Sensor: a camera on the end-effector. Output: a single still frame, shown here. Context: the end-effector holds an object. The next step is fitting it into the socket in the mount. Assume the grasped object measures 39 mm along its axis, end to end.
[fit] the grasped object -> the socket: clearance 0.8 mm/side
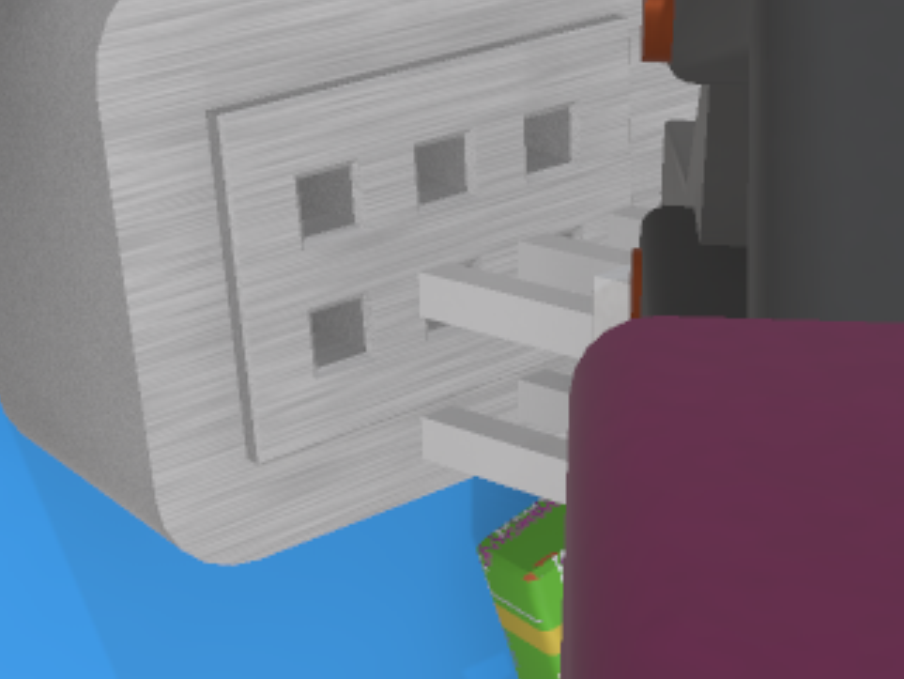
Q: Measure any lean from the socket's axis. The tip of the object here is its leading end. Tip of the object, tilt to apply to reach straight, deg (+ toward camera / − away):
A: -9°

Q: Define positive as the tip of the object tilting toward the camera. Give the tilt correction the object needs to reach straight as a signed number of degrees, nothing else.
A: -9

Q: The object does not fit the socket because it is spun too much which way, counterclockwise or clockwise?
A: clockwise

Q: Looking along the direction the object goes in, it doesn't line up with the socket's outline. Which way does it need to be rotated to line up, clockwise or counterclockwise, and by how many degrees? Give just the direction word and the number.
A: counterclockwise 5

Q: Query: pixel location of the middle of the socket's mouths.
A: [450, 236]

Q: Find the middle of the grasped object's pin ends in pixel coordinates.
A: [532, 327]

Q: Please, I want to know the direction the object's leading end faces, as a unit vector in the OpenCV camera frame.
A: [-0.78, -0.25, 0.58]

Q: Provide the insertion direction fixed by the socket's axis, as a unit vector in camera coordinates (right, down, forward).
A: [-0.63, -0.34, 0.69]

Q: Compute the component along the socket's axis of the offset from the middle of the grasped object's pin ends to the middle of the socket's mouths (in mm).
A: 14 mm

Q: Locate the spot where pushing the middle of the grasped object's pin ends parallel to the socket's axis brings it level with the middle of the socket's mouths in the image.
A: [433, 281]
